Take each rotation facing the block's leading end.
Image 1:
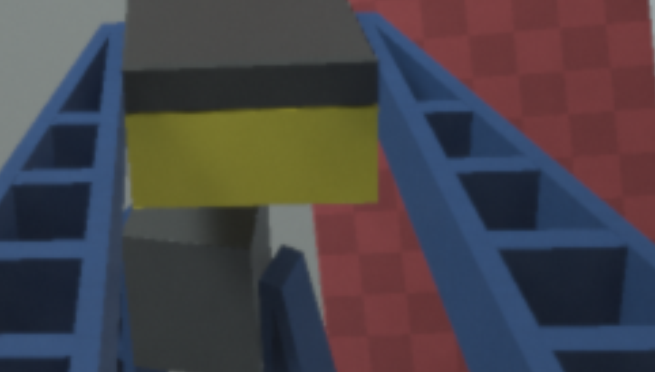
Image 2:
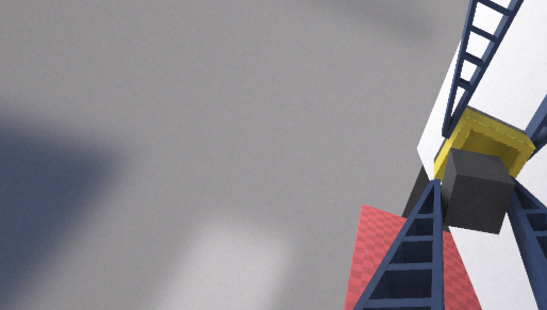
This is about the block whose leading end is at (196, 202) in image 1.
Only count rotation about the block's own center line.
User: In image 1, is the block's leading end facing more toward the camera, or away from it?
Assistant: Toward
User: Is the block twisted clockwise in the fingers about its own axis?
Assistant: No
